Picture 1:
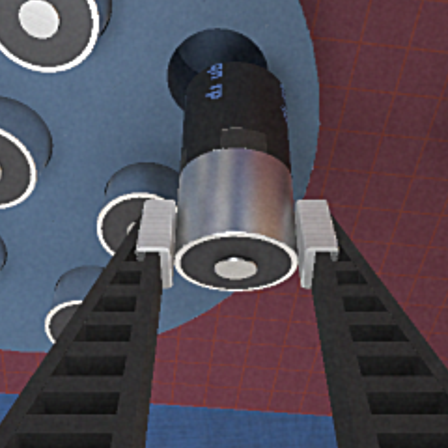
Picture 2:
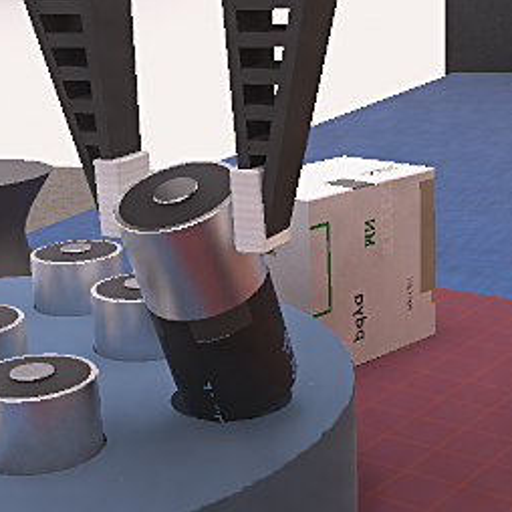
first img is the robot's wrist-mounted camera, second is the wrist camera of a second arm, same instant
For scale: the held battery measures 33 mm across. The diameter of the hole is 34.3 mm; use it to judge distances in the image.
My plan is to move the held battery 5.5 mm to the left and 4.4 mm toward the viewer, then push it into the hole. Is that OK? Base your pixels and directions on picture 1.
No. Tilt the held battery's tail end 21.1° toward the viewer, pivoting on its leading end. Then make that move, and guide it straight in.

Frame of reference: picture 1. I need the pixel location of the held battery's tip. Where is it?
[235, 98]

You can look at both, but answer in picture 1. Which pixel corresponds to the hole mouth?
[218, 78]

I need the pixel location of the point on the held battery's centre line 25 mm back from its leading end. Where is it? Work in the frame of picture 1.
[235, 158]

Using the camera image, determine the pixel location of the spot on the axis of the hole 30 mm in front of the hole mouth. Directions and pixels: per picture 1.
[217, 118]

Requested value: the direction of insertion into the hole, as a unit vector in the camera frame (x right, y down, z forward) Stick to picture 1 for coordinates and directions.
[0.00, -0.53, 0.85]

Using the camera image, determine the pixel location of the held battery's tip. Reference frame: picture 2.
[239, 381]

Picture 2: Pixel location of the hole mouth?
[231, 396]

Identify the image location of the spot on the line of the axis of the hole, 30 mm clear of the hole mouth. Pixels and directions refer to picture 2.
[225, 294]

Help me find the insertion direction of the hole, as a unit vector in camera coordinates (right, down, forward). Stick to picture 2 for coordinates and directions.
[0.05, 0.96, 0.26]

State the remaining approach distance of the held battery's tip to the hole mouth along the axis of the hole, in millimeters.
7.0 mm

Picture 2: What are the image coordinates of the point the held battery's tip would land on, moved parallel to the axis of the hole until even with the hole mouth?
[240, 405]

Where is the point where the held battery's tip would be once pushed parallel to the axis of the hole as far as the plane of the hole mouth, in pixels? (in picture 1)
[234, 89]
